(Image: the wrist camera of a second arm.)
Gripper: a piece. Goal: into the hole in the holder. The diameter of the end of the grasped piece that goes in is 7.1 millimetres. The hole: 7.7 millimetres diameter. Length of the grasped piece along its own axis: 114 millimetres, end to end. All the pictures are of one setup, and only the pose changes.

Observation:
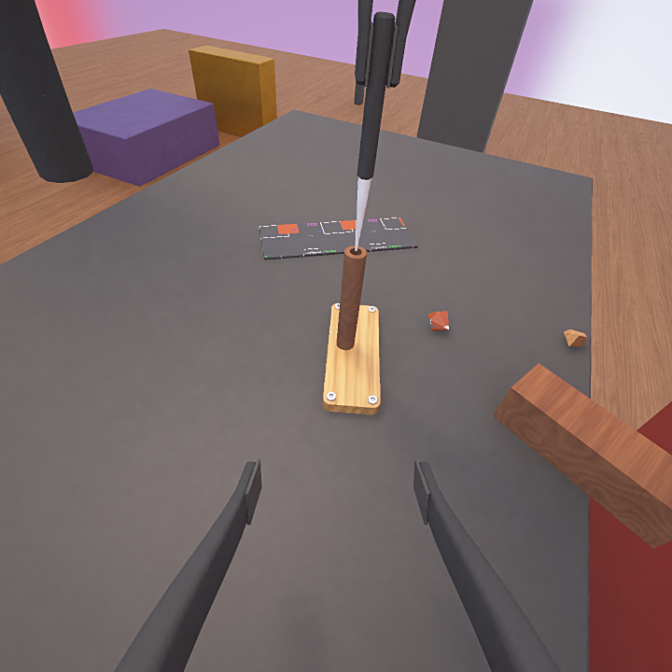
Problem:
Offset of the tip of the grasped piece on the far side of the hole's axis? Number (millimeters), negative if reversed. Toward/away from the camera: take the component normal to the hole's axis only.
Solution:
0.0

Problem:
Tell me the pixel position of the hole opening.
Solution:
[355, 251]

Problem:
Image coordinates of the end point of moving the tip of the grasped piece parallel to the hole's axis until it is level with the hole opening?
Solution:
[355, 251]

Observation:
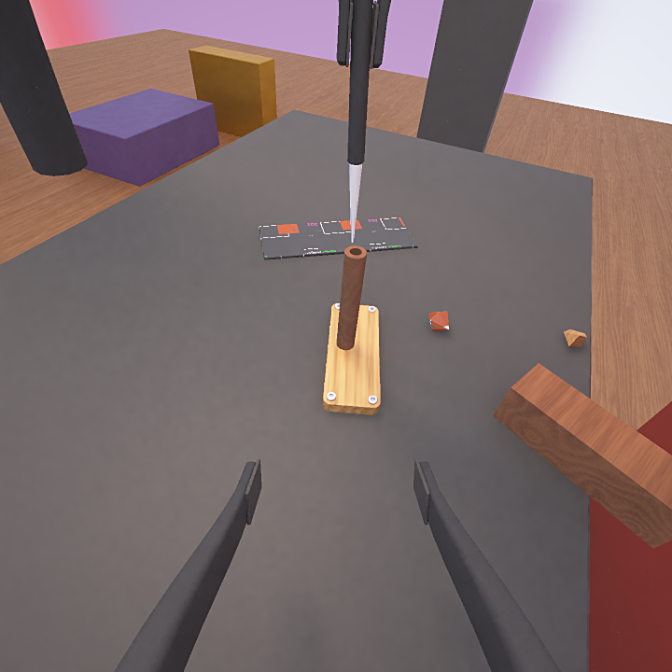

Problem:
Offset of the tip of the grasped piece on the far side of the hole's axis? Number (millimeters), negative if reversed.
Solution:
-0.4

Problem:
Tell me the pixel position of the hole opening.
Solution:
[355, 251]

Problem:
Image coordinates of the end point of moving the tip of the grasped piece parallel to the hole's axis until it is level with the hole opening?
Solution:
[351, 251]

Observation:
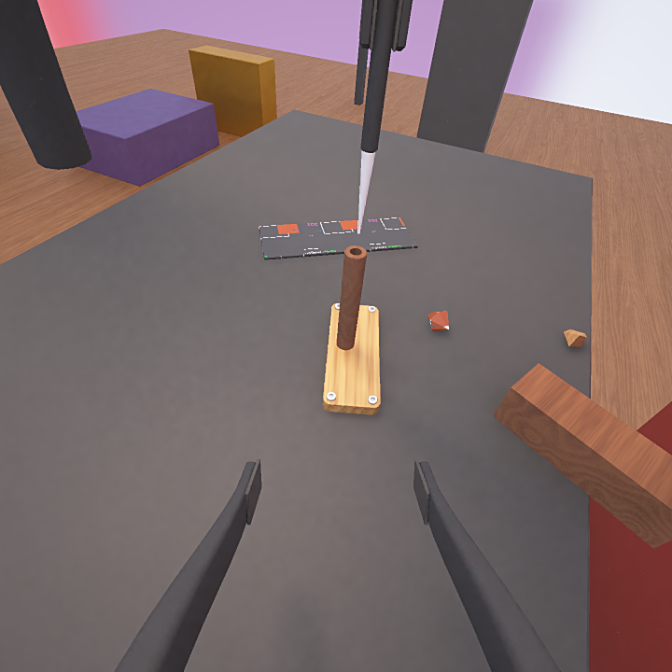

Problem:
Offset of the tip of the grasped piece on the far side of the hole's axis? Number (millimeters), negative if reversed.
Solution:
-1.5

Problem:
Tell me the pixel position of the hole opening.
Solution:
[355, 251]

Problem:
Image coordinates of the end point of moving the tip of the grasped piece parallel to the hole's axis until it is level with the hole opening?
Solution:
[356, 253]

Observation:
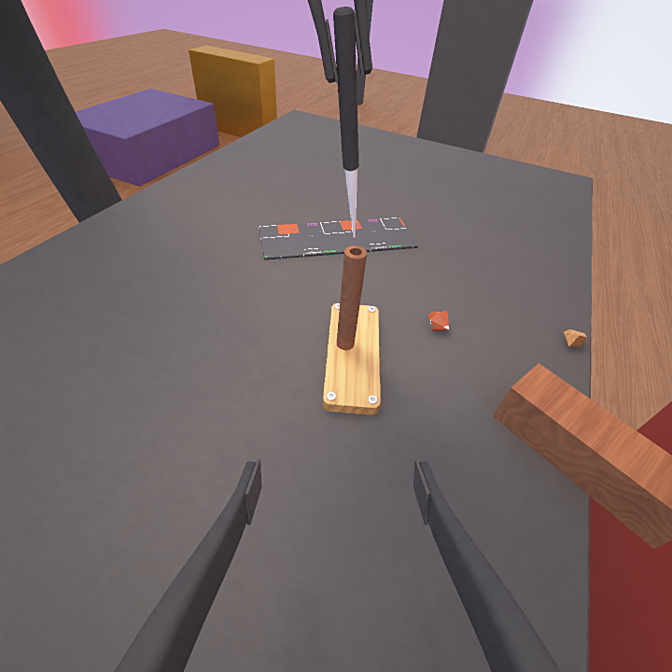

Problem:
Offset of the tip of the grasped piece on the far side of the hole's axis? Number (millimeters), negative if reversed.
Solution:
12.2

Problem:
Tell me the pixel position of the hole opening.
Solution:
[355, 251]

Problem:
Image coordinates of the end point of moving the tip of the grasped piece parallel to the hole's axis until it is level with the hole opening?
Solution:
[353, 240]

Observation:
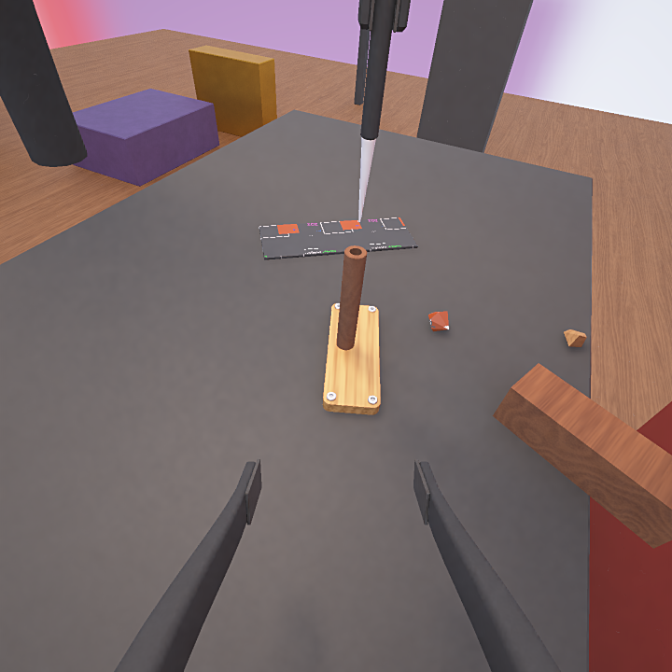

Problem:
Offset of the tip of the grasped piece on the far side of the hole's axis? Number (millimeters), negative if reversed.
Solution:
0.0

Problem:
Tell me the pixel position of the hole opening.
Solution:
[355, 251]

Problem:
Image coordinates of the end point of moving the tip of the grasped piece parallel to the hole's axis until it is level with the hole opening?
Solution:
[355, 251]

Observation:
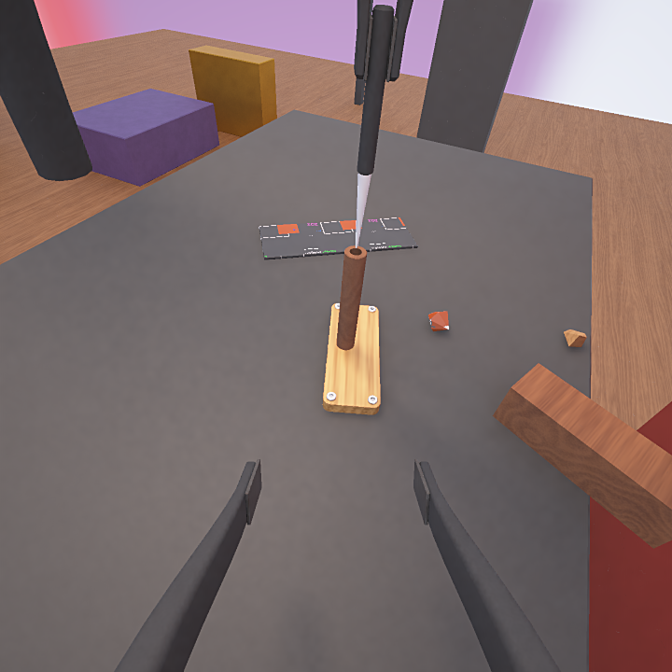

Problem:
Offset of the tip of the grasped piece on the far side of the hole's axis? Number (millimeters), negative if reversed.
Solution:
0.0

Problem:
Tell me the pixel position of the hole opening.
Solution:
[355, 251]

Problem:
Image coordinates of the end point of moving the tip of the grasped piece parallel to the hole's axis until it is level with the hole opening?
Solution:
[355, 251]

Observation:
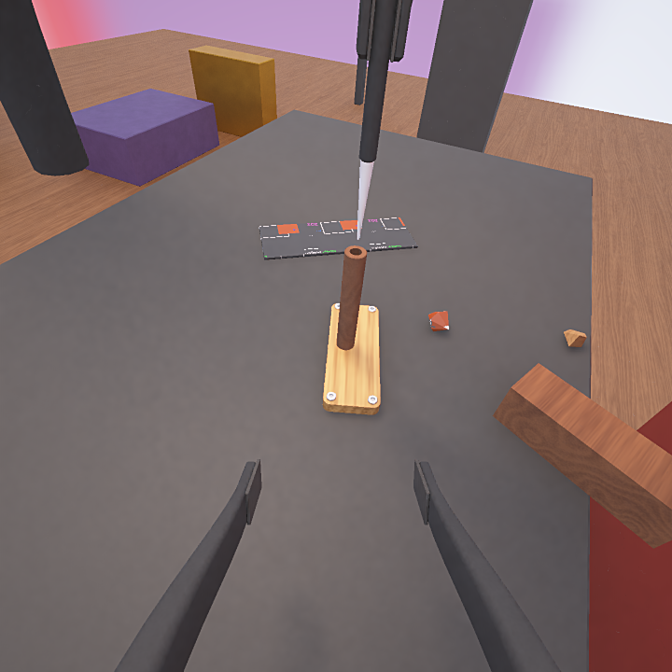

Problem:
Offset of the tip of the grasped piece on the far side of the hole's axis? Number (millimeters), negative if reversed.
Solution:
-3.3

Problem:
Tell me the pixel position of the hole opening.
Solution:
[355, 251]

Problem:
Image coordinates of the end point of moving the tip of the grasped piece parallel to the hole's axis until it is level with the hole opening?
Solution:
[356, 254]
